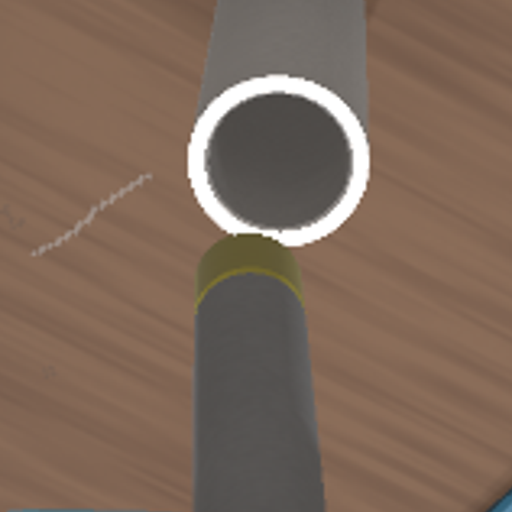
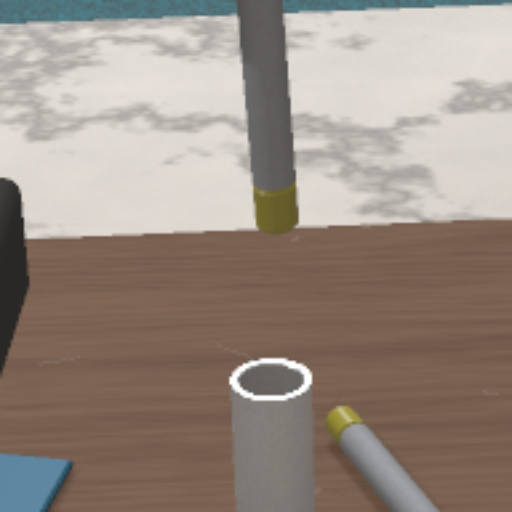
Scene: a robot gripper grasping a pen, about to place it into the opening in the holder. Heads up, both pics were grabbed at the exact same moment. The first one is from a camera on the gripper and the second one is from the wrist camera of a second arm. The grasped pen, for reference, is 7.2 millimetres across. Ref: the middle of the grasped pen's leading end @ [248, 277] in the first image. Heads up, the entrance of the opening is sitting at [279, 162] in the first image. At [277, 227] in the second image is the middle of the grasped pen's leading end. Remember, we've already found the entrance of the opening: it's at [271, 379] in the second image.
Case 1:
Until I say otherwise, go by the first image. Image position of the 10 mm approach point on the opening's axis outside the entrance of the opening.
[275, 203]

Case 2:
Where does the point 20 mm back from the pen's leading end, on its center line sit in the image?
[253, 394]

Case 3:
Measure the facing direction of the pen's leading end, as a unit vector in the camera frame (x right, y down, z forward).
[-0.13, -0.33, 0.93]

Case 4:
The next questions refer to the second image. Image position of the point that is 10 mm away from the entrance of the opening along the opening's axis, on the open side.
[269, 328]

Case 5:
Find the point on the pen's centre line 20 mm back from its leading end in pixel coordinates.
[269, 118]

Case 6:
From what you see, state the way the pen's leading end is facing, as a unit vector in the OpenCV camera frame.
[0.07, 0.91, 0.41]

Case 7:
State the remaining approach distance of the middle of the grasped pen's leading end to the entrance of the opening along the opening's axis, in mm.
29.4 mm

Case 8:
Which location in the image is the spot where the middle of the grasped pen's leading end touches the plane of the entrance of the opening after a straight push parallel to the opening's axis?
[282, 380]

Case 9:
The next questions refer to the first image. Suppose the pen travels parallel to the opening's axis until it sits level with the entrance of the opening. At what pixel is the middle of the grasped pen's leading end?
[261, 145]

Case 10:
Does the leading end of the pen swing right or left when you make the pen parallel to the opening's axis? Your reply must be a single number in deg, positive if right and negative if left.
3

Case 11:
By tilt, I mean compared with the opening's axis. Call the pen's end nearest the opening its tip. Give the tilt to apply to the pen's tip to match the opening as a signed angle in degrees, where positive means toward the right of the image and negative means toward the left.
+3°

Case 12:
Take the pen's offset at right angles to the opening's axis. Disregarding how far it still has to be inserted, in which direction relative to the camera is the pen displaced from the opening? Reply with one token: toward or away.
toward

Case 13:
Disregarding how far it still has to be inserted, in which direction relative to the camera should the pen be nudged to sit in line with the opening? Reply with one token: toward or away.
away

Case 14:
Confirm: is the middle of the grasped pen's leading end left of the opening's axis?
Yes

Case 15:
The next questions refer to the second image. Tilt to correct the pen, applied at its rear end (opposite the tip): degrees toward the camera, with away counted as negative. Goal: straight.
-2°
